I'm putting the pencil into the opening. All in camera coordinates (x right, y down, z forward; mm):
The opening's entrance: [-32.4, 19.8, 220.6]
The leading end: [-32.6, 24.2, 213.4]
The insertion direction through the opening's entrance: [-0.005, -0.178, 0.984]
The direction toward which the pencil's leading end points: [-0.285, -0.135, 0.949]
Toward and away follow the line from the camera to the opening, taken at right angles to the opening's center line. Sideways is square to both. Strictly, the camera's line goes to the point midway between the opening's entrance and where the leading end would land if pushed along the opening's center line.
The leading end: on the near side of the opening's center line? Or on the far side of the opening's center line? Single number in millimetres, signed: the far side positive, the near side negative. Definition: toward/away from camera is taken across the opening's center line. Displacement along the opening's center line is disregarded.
2.9

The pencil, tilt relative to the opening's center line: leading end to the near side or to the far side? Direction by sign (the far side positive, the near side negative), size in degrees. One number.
10

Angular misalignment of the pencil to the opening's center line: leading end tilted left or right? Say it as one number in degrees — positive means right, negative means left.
-13
